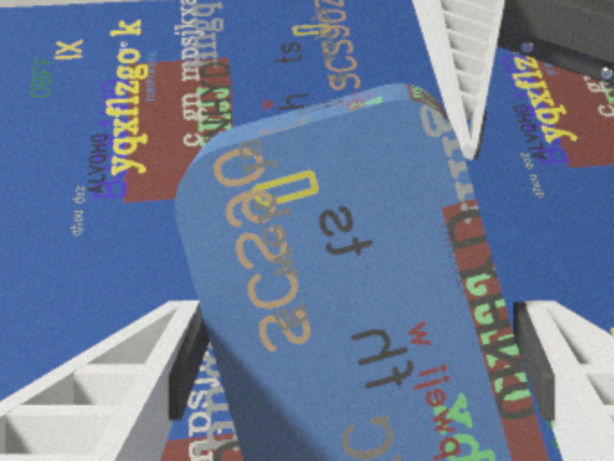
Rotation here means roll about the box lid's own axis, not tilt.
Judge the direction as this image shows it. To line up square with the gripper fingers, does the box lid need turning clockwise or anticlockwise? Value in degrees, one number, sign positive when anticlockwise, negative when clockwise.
-16
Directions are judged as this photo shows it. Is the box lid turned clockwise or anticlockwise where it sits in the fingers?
anticlockwise
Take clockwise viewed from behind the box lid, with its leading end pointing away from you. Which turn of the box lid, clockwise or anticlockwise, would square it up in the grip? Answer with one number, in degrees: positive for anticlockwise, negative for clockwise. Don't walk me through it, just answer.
-16
